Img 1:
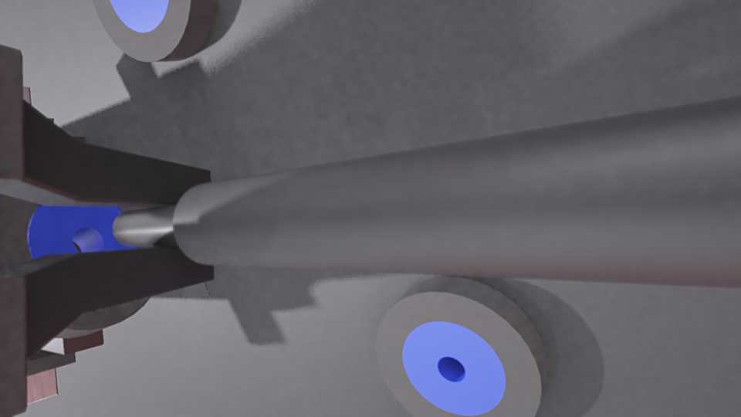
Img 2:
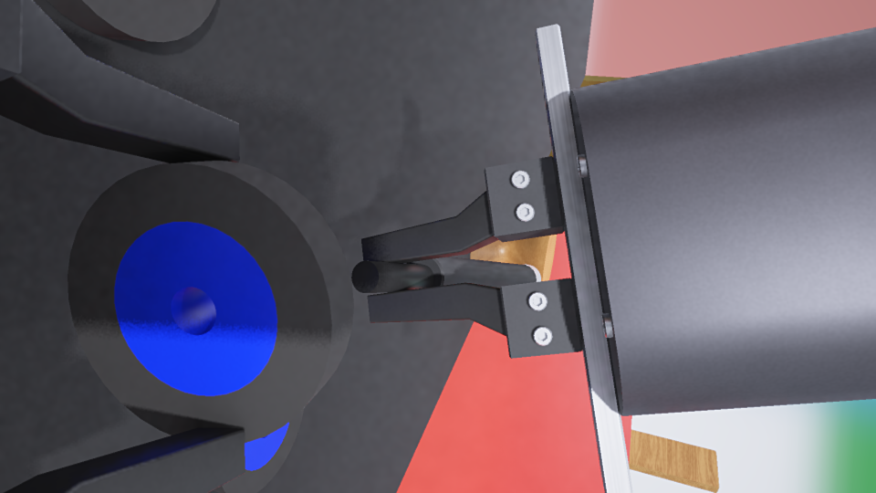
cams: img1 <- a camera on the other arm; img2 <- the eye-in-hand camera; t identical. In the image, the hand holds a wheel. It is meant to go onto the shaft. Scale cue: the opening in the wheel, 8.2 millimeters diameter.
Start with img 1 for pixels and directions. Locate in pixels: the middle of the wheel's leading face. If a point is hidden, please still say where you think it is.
(88, 241)
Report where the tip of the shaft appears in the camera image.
(132, 228)
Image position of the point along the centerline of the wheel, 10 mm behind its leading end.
(68, 252)
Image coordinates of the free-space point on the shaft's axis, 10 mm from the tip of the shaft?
(112, 229)
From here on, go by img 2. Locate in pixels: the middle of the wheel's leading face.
(230, 293)
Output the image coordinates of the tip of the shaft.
(364, 276)
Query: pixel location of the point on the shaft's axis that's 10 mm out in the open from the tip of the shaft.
(340, 276)
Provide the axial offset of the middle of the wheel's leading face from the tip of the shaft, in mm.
37.4 mm
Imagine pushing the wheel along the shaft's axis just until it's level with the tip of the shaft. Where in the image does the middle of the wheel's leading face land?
(350, 290)
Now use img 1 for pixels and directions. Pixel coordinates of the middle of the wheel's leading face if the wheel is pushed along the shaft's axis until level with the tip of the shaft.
(154, 240)
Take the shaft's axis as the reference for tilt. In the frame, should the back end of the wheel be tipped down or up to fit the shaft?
up
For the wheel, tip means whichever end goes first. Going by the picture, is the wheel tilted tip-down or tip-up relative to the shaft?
tip-up
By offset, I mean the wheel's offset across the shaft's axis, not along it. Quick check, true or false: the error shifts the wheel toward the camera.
False
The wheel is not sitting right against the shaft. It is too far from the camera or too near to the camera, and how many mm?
Too far from the camera, by 4.6 mm.
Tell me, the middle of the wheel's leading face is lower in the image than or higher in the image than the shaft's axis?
Lower
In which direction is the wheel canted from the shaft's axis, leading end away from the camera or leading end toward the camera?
Away
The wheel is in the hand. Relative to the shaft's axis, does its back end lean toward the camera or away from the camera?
Toward
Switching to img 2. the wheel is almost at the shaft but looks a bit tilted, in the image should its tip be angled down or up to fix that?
its tip should be angled down.
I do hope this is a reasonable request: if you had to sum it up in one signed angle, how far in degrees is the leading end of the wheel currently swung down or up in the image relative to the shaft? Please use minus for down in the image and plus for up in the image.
+15°
